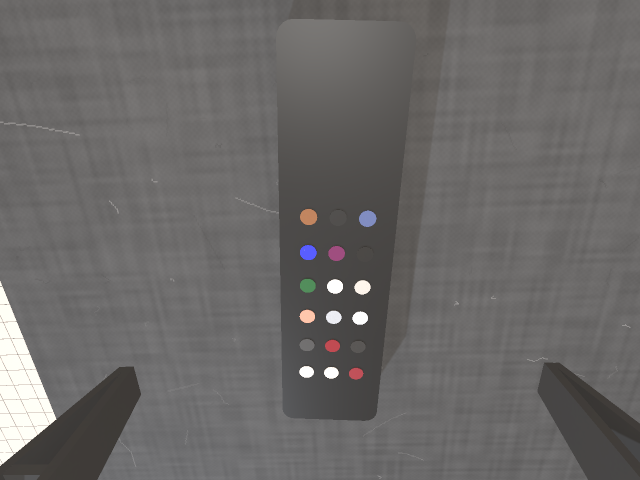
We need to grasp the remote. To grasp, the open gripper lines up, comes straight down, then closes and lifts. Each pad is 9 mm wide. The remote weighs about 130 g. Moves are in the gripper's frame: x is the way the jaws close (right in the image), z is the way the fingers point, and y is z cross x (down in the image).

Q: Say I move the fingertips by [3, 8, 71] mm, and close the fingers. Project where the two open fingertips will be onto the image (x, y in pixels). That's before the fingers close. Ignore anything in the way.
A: [223, 271] and [458, 267]

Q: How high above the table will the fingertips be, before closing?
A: 27 mm

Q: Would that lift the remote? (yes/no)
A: no
